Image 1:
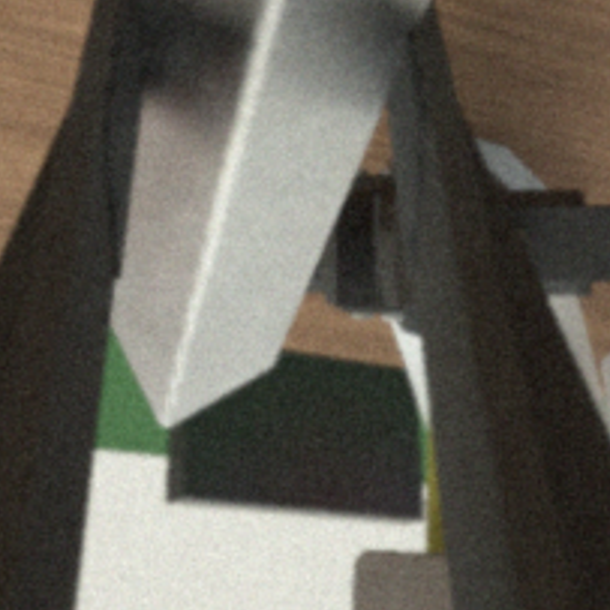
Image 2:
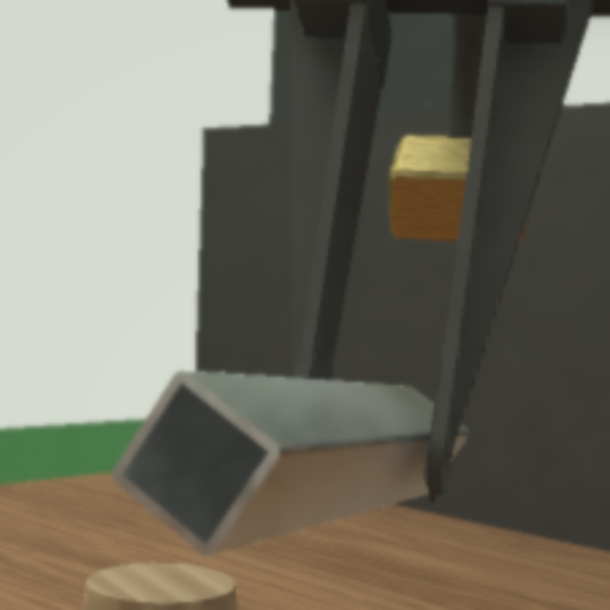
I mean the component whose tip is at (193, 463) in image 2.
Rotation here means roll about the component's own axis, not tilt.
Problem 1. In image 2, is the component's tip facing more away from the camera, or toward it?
Toward

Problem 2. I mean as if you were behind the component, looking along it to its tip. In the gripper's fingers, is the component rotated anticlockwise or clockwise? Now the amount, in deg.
31° anticlockwise

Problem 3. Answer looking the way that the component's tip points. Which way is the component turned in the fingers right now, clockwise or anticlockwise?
Anticlockwise
